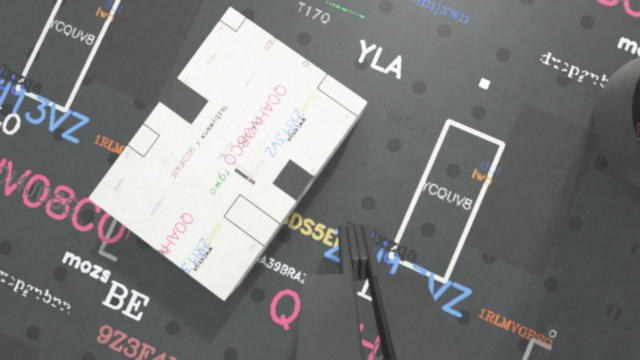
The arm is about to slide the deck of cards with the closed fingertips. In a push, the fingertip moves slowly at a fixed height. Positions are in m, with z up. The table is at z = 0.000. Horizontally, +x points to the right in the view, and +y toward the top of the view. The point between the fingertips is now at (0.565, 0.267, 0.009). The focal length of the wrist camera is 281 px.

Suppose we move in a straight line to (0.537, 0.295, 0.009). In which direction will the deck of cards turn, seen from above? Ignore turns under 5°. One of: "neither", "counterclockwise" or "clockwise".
counterclockwise

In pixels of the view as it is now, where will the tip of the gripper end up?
(282, 163)

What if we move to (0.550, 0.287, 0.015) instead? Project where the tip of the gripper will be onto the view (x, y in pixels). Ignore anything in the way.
(315, 183)

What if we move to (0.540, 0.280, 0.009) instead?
(290, 200)
